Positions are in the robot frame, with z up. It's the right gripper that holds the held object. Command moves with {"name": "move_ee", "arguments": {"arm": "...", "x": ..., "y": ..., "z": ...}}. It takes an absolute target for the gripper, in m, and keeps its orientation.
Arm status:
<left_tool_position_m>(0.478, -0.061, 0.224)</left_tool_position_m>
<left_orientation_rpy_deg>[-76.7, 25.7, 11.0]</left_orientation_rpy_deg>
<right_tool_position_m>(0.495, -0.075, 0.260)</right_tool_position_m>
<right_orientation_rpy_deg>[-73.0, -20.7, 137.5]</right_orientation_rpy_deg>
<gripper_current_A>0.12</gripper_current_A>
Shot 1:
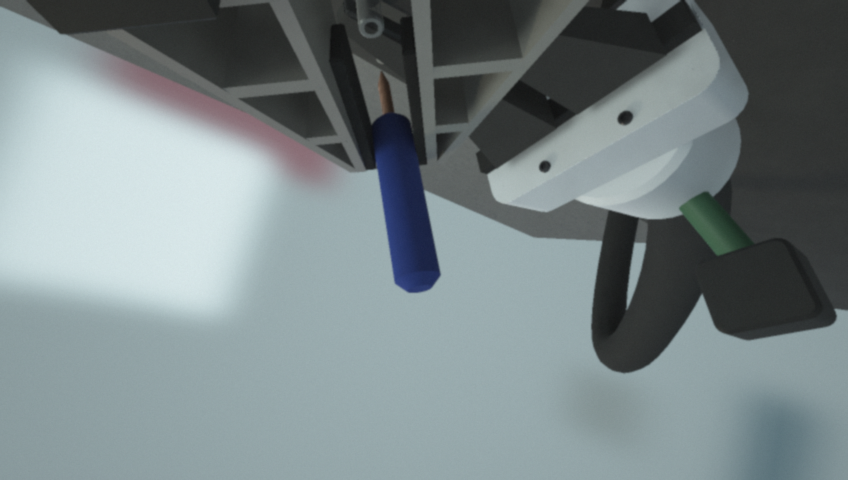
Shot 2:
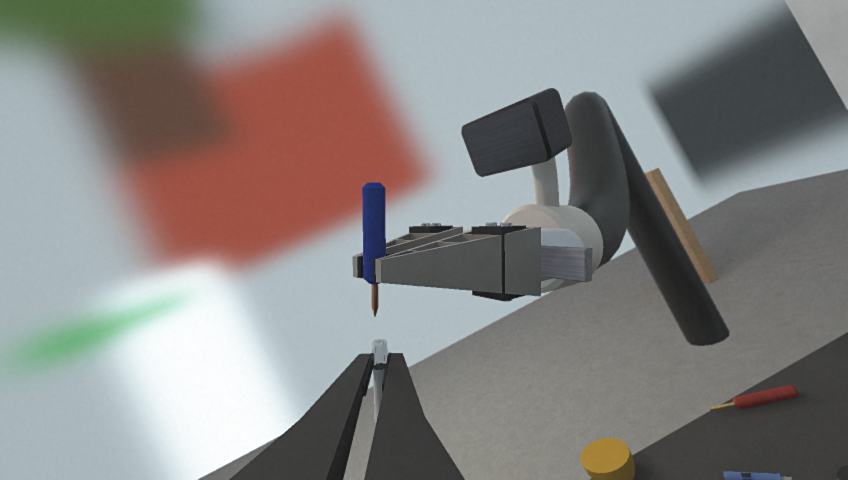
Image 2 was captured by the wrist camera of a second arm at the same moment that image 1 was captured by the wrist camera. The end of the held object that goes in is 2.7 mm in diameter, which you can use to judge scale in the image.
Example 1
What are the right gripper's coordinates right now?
(0.495, -0.075, 0.260)
